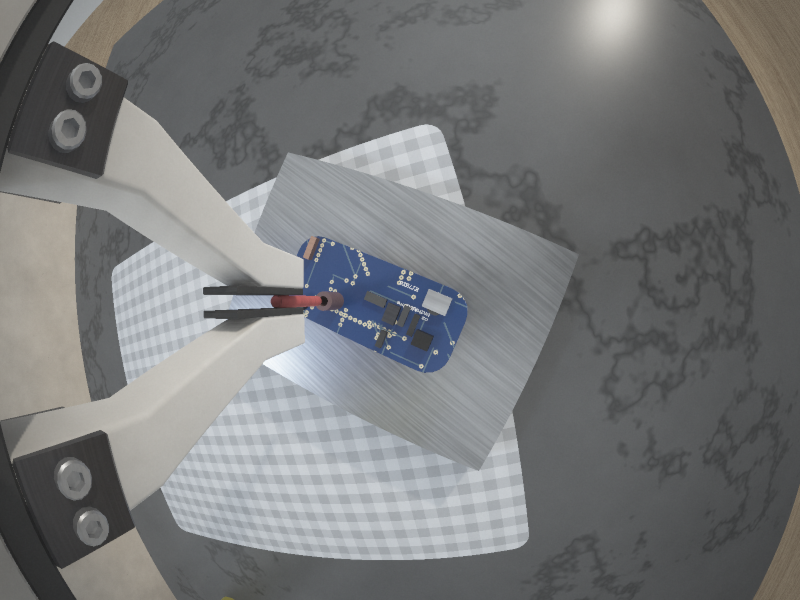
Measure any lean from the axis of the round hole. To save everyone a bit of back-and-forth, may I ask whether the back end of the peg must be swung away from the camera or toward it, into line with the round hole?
Away

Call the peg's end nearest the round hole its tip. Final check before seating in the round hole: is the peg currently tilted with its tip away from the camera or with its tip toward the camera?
It is tilted with its tip 5° away from the camera.
